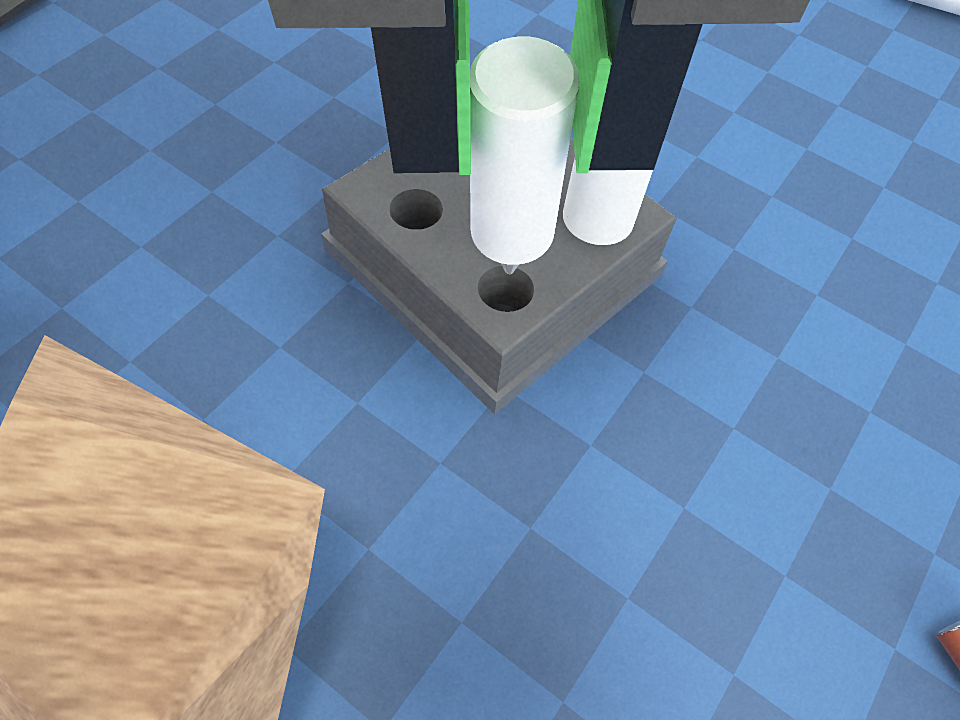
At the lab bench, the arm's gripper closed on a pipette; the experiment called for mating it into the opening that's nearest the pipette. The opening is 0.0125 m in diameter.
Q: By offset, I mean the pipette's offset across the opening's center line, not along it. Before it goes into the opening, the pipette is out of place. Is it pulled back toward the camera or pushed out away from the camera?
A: Pushed out
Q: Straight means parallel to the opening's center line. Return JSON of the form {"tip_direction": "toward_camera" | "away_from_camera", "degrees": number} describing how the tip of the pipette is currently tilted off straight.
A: {"tip_direction": "away_from_camera", "degrees": 7}
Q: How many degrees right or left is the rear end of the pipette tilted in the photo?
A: 2° left.
